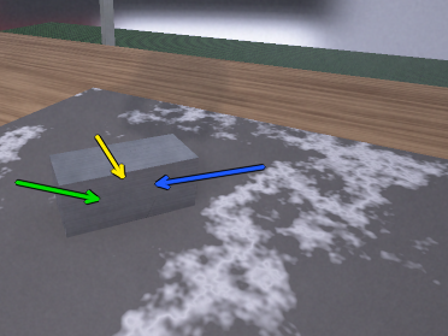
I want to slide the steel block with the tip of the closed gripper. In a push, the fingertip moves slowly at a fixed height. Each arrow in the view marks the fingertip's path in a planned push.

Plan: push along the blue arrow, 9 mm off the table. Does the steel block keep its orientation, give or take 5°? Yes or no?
Yes

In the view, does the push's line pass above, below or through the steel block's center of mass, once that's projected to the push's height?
Through it

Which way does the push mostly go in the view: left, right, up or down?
left

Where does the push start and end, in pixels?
From [262, 166] to [157, 183]
